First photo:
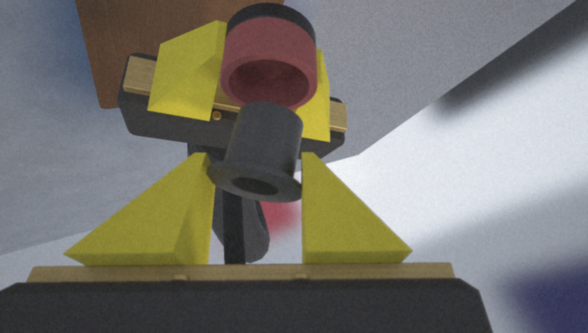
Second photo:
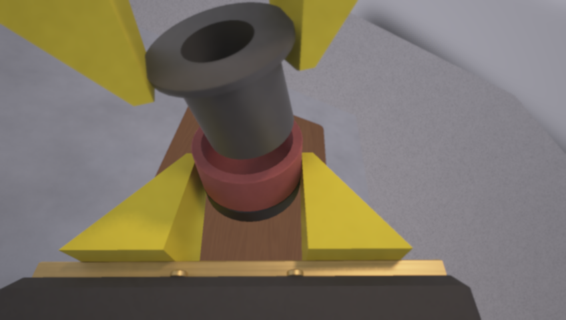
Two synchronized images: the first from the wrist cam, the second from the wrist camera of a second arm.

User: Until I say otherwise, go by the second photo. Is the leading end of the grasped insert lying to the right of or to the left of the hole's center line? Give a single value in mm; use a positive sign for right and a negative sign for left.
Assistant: +1.8
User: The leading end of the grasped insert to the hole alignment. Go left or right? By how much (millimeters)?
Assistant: left, 1.8 mm
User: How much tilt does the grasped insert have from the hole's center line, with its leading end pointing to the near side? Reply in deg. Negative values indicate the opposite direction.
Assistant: -1
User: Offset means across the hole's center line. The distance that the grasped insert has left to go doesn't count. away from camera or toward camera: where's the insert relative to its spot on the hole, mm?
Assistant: toward camera, 6.8 mm
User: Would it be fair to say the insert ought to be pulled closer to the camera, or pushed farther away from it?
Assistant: pushed
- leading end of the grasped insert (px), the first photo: (271, 121)
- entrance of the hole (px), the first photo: (269, 87)
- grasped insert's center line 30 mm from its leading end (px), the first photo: (255, 185)
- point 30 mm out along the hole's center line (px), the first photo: (267, 150)
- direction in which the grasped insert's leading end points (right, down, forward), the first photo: [0.17, -0.90, 0.40]
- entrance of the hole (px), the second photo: (247, 138)
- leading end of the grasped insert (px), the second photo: (250, 124)
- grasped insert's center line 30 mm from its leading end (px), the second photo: (218, 42)
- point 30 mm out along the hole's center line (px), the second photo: (237, 67)
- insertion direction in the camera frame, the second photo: [0.00, 0.67, 0.74]
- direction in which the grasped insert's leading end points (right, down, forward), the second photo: [0.18, 0.62, 0.76]
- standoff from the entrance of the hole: 12.7 mm
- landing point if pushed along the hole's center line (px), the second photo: (254, 150)
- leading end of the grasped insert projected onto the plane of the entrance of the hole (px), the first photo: (271, 96)
